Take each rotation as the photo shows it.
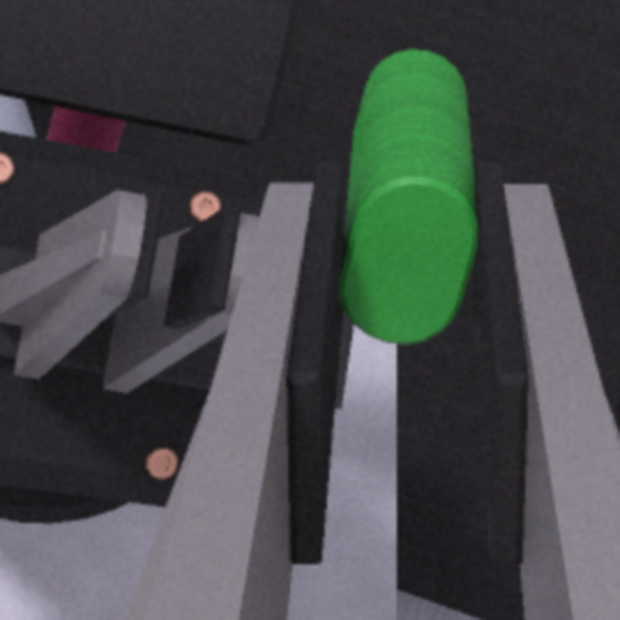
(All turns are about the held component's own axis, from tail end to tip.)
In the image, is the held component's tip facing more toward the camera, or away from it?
away
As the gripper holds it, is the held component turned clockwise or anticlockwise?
clockwise
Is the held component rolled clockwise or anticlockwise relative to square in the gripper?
clockwise
